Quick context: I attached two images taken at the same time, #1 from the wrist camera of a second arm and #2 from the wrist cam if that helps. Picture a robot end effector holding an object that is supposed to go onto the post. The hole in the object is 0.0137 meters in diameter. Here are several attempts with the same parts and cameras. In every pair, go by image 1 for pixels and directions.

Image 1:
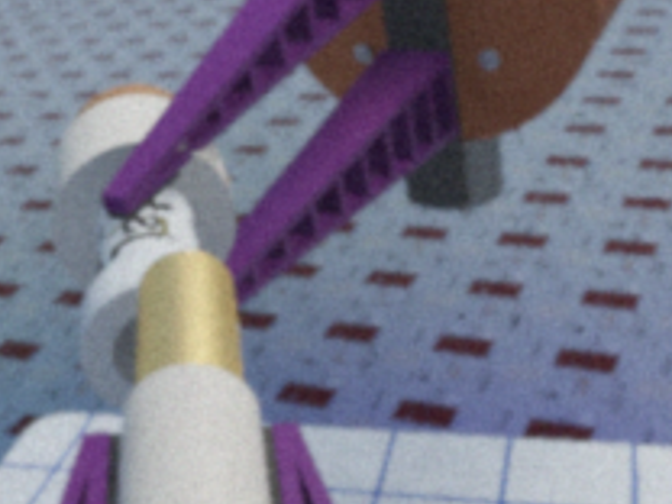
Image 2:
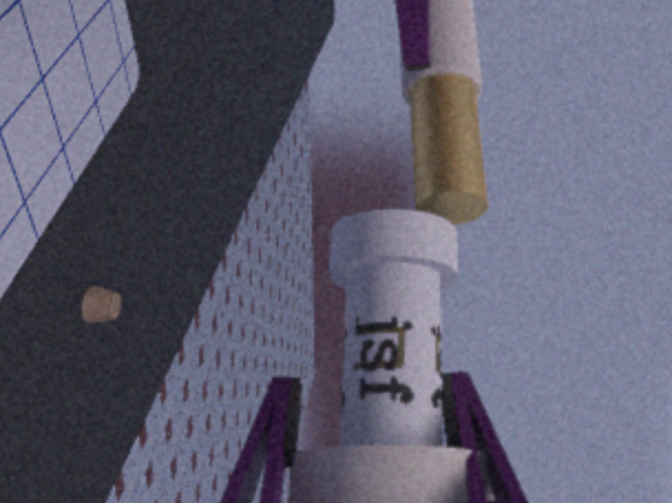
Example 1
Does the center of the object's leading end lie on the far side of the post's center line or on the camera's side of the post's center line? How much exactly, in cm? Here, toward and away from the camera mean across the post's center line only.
Far side, 1.1 cm

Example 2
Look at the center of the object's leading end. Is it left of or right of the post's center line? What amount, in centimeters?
Left, 0.3 cm

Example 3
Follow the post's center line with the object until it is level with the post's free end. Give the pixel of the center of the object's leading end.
(161, 358)

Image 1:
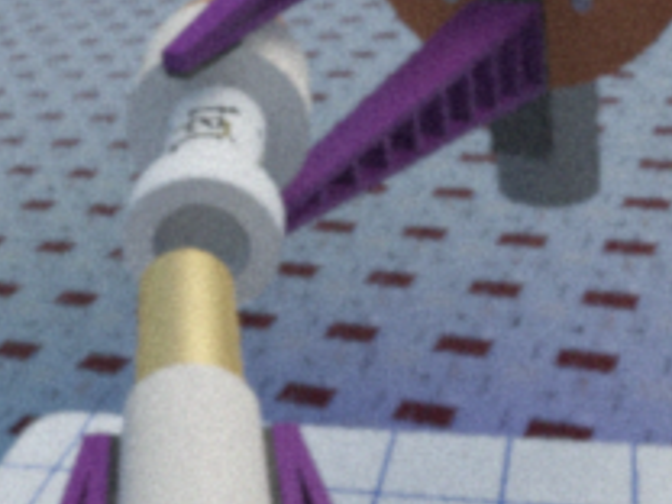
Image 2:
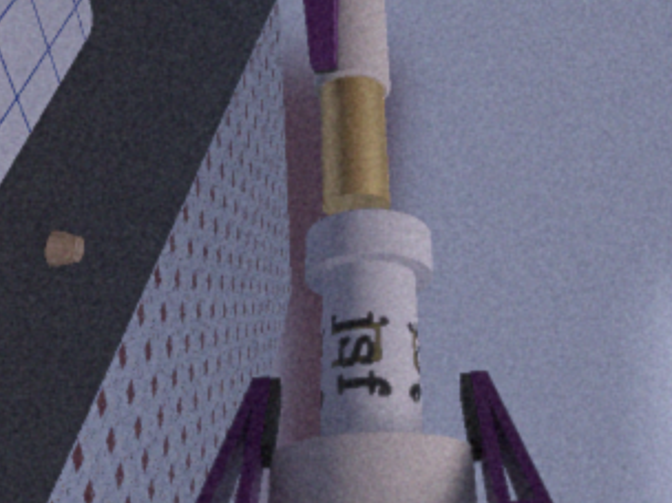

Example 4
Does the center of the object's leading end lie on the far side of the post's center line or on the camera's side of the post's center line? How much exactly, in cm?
Camera's side, 0.2 cm

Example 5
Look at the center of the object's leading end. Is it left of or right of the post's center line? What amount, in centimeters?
Right, 0.2 cm

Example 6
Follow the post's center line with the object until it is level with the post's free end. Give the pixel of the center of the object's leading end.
(203, 275)

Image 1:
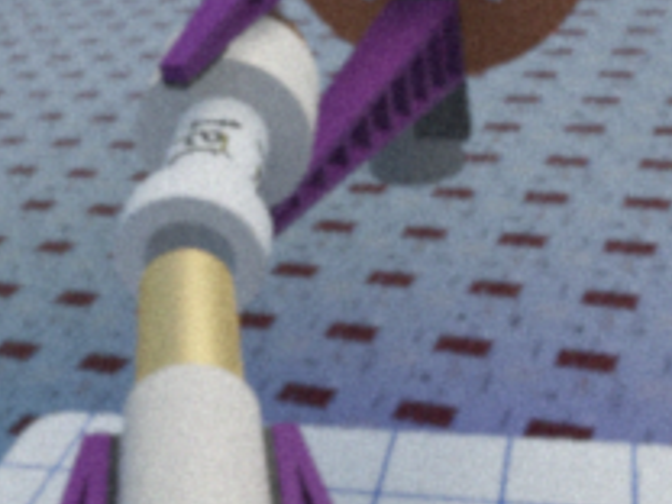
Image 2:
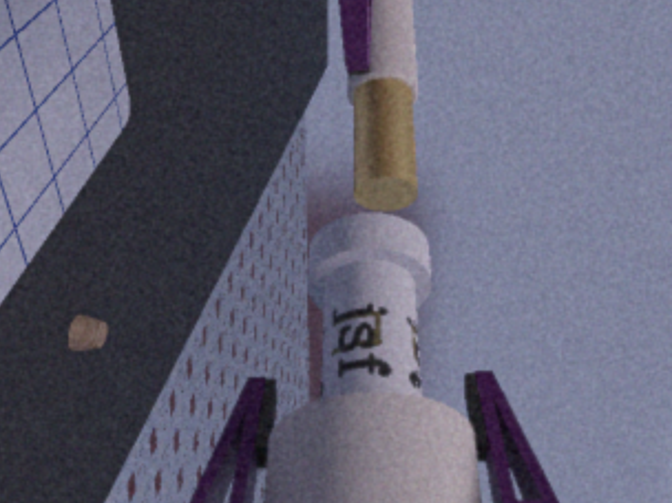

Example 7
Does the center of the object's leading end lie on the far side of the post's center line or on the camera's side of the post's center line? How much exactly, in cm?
Far side, 0.3 cm

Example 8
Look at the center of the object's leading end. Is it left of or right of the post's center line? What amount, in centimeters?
Right, 0.1 cm

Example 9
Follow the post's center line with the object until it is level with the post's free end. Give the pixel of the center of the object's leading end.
(191, 312)

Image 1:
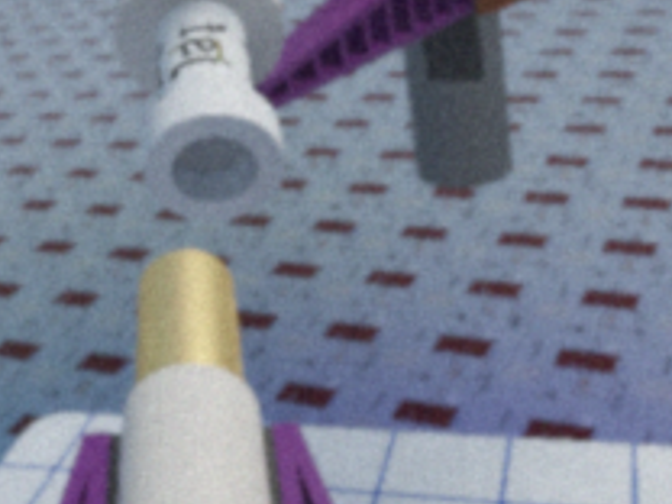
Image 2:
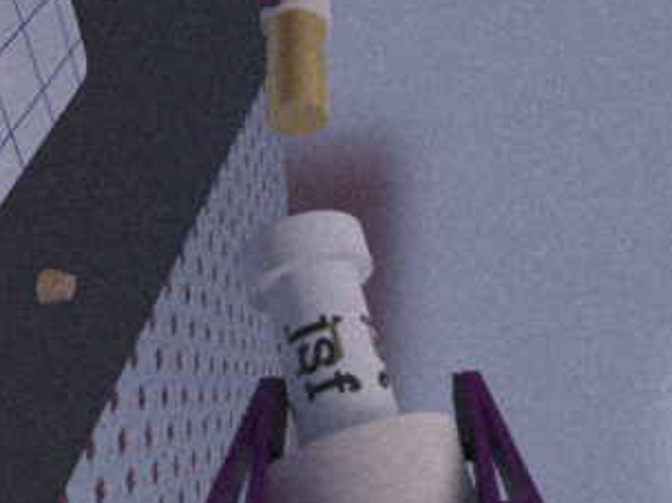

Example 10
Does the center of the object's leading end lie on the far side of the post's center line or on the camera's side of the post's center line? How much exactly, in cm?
Camera's side, 0.1 cm

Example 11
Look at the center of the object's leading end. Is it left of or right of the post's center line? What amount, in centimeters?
Right, 0.5 cm

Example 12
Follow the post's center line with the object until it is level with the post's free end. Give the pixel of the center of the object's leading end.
(224, 280)

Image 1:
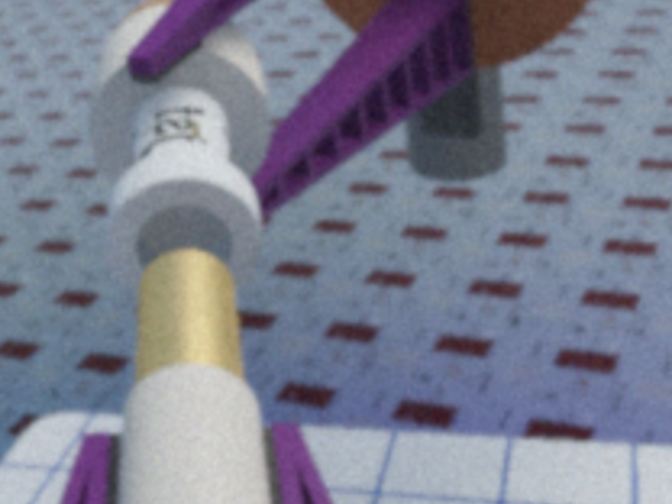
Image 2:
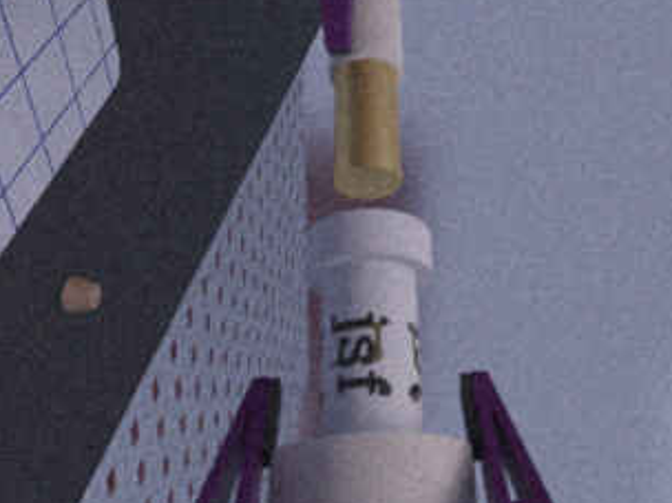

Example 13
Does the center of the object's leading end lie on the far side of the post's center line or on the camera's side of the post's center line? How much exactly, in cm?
0.0 cm

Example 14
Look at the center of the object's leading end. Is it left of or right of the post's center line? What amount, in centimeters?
0.0 cm

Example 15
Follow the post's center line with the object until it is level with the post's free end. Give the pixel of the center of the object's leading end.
(186, 290)

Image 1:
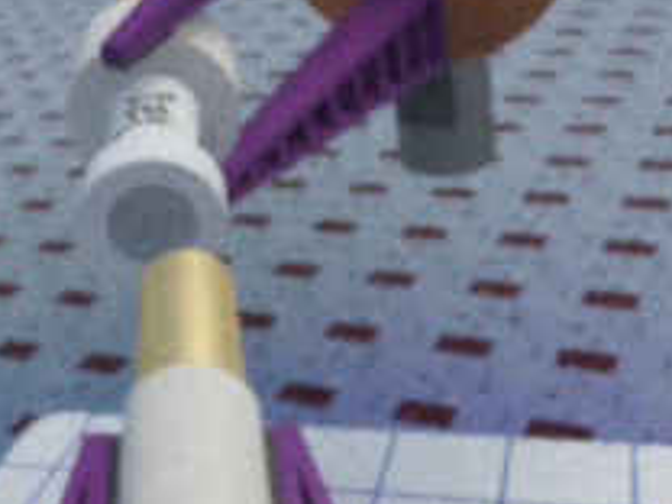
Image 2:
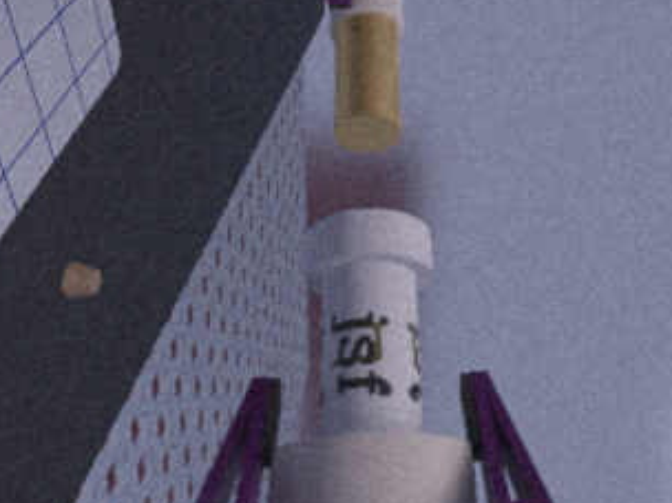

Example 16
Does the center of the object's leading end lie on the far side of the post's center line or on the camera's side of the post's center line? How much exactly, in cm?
Far side, 0.1 cm

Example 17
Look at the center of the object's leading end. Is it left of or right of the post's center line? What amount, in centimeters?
Left, 0.5 cm

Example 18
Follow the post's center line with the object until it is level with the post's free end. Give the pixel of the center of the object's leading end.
(151, 298)
